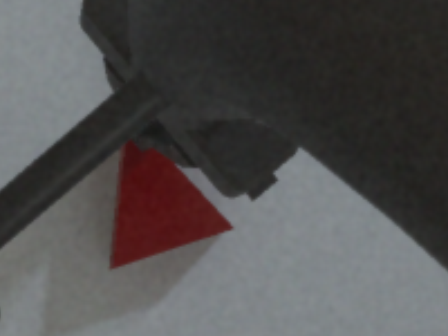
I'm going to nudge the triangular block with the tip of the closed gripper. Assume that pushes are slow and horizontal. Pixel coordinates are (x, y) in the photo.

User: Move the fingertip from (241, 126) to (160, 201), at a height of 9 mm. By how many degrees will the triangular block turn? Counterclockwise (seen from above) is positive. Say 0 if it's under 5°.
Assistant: 0
